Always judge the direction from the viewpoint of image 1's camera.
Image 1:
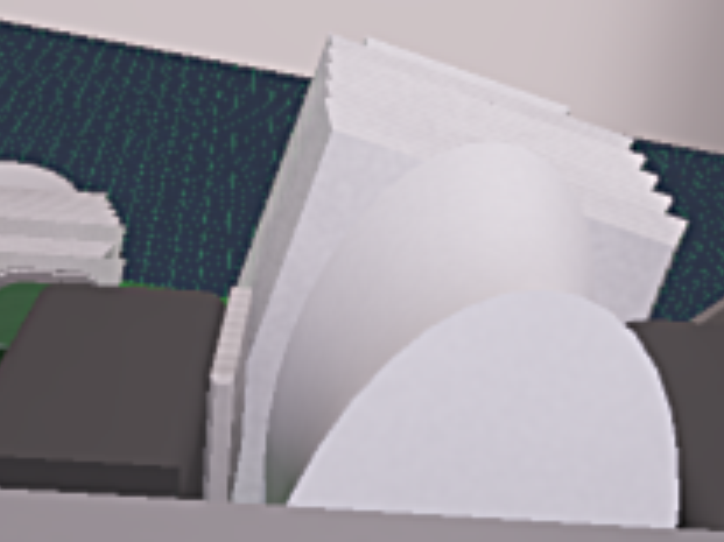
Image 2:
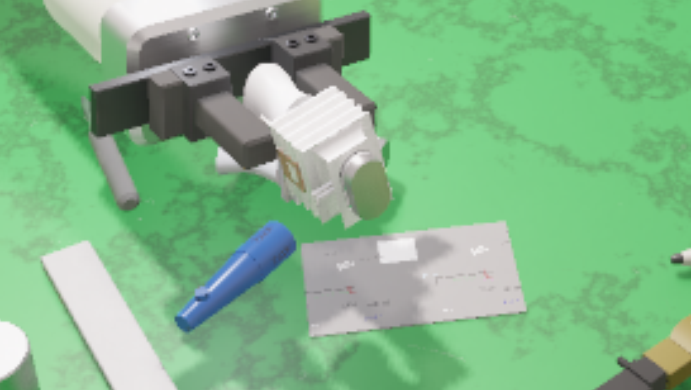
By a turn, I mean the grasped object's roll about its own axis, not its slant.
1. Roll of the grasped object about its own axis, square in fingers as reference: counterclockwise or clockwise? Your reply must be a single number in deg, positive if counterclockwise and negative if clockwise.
-15.7
